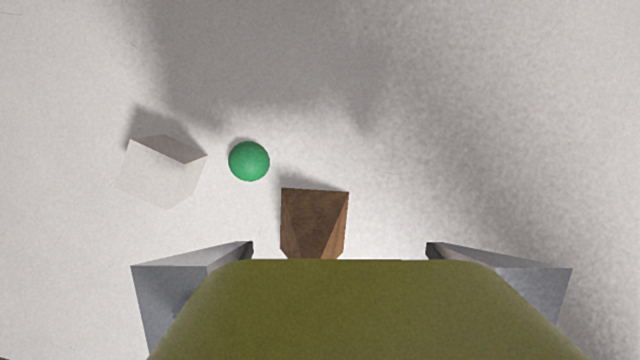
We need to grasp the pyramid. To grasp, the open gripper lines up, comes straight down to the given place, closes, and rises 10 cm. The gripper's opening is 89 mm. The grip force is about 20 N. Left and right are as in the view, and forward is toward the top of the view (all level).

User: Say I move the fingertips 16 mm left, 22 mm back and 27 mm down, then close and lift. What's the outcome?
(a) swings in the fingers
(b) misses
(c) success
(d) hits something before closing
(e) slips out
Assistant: c
